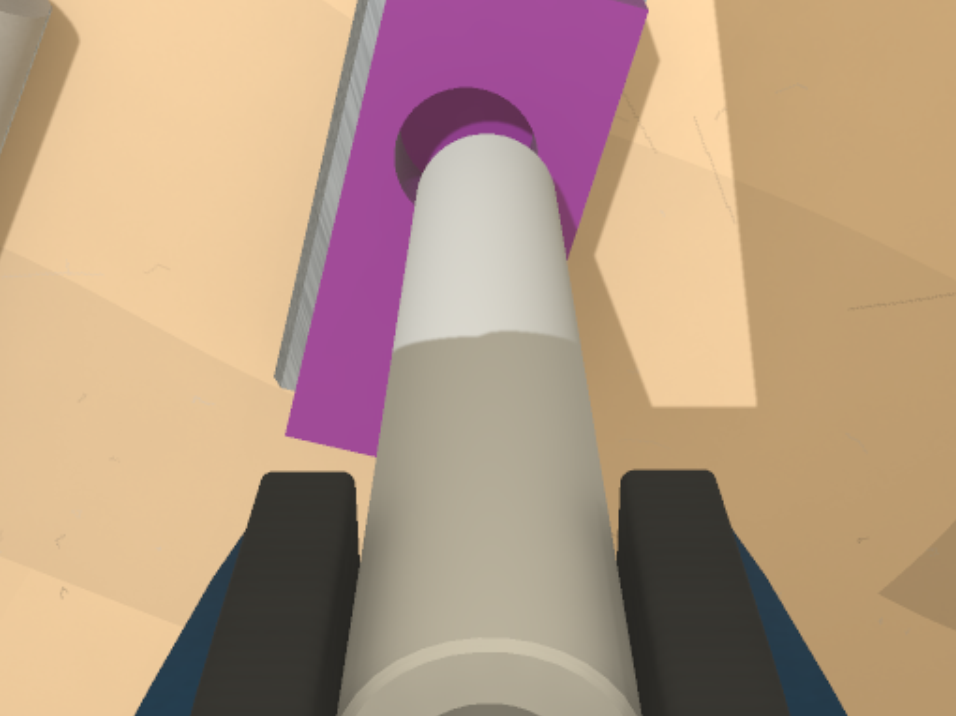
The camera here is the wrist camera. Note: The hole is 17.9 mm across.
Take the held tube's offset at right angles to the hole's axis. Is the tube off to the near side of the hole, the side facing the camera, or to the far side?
far

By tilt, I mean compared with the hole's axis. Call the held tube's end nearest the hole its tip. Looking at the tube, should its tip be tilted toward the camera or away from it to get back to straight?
toward

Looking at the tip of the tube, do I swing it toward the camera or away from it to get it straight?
Toward
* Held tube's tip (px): (486, 203)
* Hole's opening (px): (466, 158)
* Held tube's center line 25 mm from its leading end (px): (486, 276)
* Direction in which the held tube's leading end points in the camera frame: [0.01, -0.44, 0.90]
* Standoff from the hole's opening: 0.0099 m
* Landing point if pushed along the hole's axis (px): (485, 176)
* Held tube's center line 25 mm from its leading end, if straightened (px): (487, 287)
